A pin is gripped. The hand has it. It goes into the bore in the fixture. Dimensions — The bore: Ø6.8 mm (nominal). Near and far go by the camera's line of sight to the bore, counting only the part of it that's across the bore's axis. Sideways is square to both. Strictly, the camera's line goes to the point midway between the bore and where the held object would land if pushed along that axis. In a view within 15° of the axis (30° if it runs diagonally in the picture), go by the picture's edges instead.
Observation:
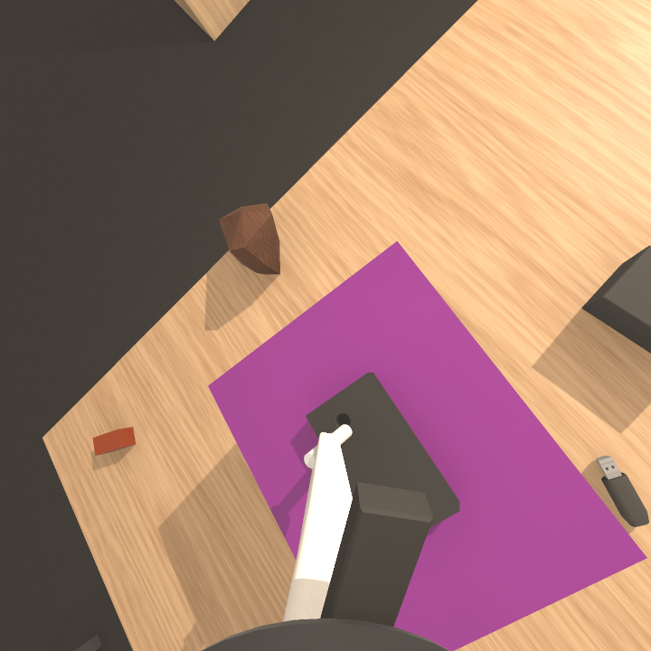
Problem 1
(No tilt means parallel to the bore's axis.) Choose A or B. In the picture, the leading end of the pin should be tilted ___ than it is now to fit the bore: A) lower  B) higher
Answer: A
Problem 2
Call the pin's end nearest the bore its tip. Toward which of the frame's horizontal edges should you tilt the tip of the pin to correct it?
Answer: Toward the bottom edge
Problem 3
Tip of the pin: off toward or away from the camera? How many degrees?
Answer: Toward, 19°
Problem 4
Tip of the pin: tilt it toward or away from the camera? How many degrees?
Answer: Away, 19°
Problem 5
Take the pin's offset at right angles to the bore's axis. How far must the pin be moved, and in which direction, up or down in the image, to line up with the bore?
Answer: 5 mm up
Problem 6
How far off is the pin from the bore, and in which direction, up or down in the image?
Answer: 5 mm down
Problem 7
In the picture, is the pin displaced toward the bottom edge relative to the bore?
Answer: Yes
